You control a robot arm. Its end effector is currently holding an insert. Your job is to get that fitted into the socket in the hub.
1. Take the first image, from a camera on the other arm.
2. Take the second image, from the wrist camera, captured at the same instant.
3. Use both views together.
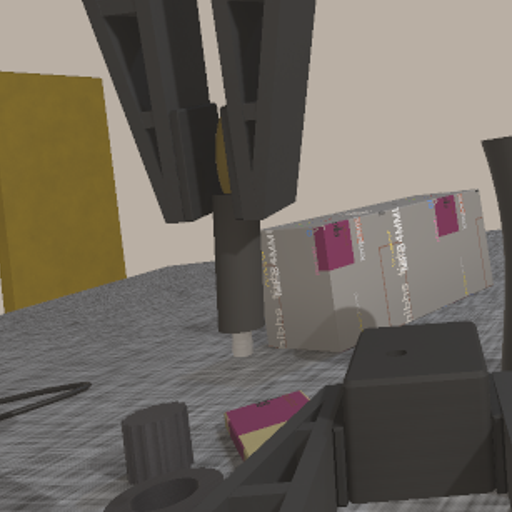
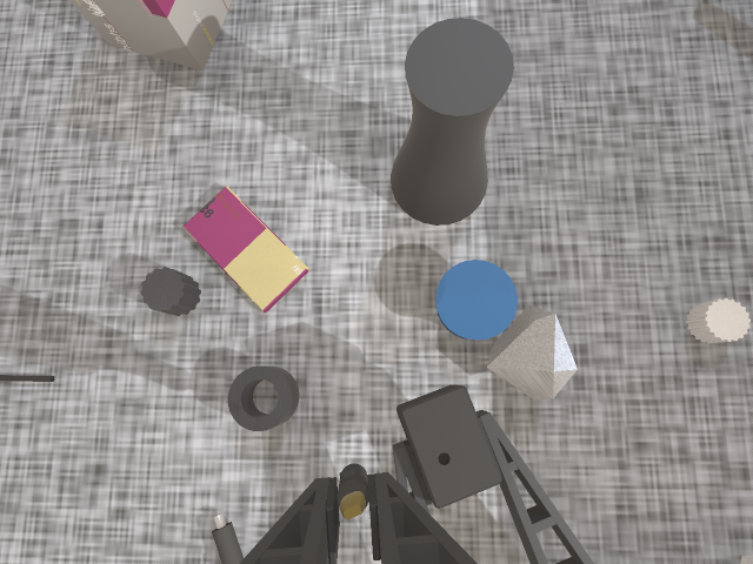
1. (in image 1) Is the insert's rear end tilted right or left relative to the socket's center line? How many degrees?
0 deg
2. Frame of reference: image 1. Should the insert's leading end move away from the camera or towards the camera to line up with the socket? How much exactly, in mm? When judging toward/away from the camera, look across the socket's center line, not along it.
11.7 mm towards
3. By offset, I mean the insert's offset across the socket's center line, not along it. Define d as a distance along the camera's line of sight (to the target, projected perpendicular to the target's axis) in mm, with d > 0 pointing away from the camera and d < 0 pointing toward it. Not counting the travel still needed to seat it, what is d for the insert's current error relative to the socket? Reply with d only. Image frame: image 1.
11.7
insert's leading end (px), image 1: (243, 354)
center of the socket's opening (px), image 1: (396, 353)
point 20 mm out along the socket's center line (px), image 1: (390, 250)
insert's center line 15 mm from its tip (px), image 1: (239, 280)
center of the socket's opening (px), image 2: (444, 458)
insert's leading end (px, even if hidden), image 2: (354, 474)
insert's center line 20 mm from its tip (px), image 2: (353, 487)
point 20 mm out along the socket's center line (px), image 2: (454, 469)
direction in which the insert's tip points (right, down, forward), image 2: [-0.04, 0.19, 0.98]
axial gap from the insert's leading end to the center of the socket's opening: 0.2 mm
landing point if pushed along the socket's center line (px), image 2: (354, 474)
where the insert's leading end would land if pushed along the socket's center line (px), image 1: (243, 355)
